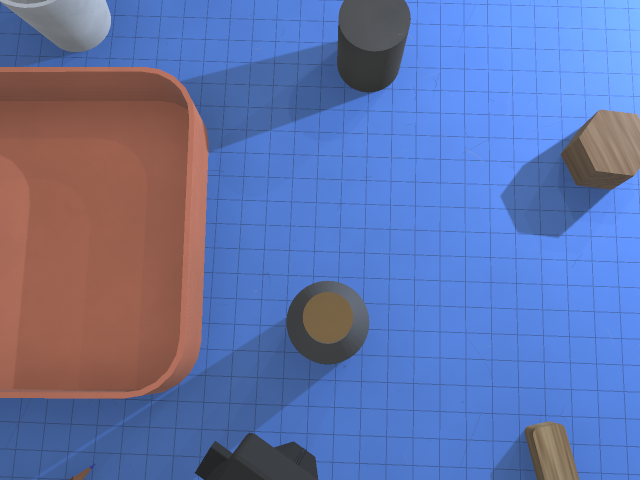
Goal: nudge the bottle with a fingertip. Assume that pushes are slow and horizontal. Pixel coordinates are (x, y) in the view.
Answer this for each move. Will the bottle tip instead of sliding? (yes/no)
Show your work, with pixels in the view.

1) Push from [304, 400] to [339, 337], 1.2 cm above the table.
Center of mass: [327, 325]
The push is 1.2 cm up, and the edge of the base is 2.6 cm past the center of mass.
Tipping takes table friction over about 2.2, and most tables have less.
Answer: no
